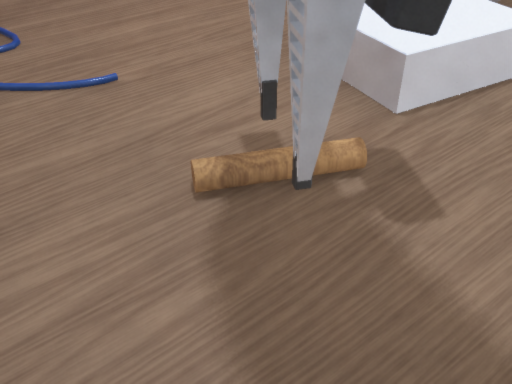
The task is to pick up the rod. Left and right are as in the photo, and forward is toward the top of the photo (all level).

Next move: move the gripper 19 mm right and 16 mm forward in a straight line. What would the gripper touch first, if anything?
Nothing
